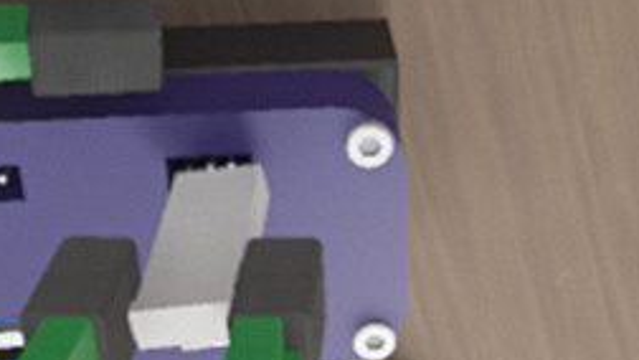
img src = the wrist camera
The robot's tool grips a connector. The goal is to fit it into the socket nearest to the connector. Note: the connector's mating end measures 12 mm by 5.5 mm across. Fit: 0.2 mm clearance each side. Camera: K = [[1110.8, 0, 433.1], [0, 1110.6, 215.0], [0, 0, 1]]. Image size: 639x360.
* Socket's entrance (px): (210, 173)
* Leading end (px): (223, 183)
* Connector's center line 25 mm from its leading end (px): (192, 302)
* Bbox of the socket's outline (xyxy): [163, 152, 255, 193]
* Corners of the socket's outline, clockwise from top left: (163, 157), (251, 152), (255, 188), (168, 193)
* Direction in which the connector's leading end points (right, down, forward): [0.00, -0.61, 0.79]
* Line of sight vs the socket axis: 27 degrees
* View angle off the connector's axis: 37 degrees
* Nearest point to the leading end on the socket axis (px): (208, 185)
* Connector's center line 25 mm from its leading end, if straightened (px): (215, 279)
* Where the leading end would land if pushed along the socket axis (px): (224, 171)

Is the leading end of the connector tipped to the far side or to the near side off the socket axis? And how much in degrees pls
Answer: Near side, 9 degrees

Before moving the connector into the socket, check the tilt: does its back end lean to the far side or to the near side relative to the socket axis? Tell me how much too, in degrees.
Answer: Far side, 9 degrees

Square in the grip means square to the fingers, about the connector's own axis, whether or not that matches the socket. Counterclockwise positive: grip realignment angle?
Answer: -8°

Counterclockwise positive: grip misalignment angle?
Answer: +8°

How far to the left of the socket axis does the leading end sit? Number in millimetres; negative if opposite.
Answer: -2

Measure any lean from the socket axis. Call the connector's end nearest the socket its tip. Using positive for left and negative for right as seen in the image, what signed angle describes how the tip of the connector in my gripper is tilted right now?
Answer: -6°

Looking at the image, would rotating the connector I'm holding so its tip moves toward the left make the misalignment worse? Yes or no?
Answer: No

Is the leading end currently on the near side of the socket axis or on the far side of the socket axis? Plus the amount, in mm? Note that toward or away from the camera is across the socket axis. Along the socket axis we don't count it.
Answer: 0 mm

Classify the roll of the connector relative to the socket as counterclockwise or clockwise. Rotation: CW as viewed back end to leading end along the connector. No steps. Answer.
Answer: Counterclockwise

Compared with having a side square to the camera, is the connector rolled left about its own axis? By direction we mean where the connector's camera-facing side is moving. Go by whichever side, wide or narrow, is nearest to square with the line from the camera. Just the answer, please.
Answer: Yes
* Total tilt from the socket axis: 11 degrees
